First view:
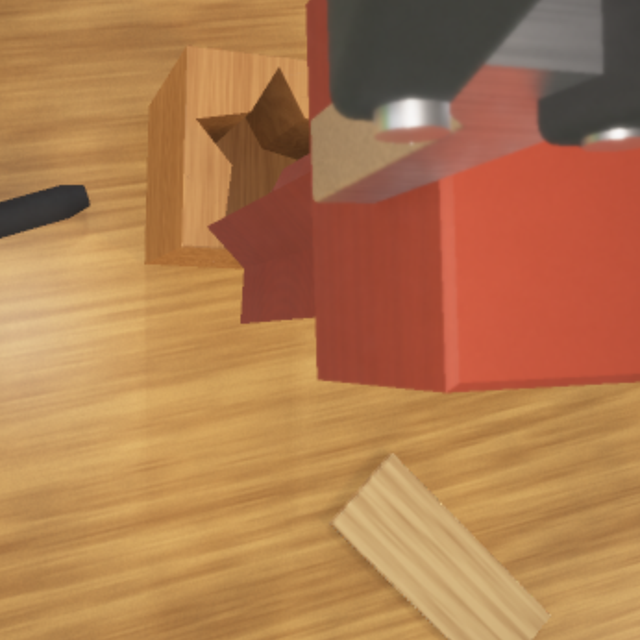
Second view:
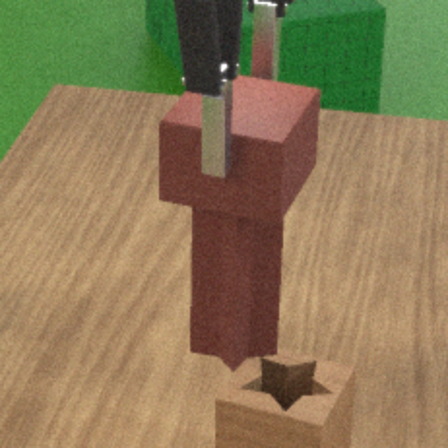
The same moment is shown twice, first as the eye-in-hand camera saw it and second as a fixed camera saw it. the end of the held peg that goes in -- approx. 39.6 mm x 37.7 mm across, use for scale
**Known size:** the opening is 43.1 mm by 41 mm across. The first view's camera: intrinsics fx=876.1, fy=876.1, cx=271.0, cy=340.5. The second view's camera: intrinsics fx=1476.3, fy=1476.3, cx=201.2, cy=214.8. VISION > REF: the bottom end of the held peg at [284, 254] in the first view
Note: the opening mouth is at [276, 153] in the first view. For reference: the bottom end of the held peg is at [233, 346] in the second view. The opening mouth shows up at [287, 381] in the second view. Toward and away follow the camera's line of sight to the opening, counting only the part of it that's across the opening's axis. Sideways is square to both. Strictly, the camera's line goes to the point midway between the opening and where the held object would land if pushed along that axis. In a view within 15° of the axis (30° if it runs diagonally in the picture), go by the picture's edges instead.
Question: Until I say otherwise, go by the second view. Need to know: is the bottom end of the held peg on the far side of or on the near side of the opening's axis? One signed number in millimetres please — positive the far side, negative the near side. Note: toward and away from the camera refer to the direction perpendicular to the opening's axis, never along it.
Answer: +9.8

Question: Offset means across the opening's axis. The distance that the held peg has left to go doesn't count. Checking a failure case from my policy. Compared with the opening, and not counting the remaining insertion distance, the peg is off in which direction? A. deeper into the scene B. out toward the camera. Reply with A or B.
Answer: A

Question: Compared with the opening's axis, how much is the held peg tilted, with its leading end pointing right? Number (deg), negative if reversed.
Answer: -0.6

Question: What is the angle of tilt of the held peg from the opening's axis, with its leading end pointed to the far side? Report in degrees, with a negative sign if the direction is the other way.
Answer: +2.0

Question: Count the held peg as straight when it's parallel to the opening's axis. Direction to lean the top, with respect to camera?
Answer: Away from the camera.

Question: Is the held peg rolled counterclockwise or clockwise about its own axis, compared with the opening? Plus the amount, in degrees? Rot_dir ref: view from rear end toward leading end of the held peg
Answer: 3.1° counterclockwise
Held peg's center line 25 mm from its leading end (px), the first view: [322, 242]
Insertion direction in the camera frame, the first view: [-0.29, -0.01, 0.96]
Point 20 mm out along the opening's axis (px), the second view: [288, 345]
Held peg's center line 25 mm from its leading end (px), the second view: [235, 302]
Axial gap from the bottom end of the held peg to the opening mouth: 11.4 mm
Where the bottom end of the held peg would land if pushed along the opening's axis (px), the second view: [233, 367]
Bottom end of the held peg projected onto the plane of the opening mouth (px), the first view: [271, 257]
